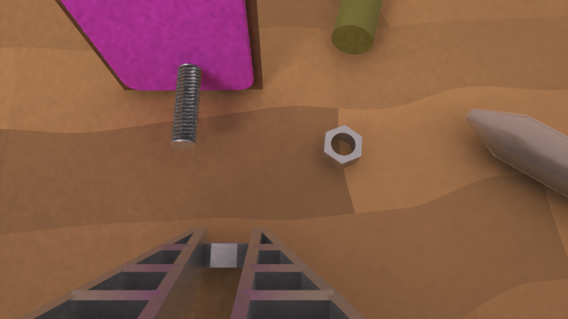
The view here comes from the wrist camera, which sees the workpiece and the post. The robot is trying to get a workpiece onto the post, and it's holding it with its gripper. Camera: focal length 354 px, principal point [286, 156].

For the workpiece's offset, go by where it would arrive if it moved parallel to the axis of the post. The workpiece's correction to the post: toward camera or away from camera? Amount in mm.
Toward camera, 3.9 mm.
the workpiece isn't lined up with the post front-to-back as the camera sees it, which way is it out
back, away from the camera
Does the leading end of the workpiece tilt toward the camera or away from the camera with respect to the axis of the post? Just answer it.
toward
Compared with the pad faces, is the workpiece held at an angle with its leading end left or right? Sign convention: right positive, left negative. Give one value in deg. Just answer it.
0
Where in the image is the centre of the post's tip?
[183, 145]
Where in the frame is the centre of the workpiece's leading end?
[228, 243]
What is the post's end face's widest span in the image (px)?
25 px
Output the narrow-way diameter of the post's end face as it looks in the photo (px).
9 px
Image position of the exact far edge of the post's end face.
[183, 150]
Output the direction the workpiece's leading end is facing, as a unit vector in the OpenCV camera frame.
[0.00, -0.96, 0.29]
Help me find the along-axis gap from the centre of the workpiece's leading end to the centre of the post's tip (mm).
29.3 mm
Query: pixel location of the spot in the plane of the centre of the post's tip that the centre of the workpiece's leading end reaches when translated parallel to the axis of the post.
[231, 153]
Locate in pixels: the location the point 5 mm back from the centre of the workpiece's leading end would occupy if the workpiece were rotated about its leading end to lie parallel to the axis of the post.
[227, 260]
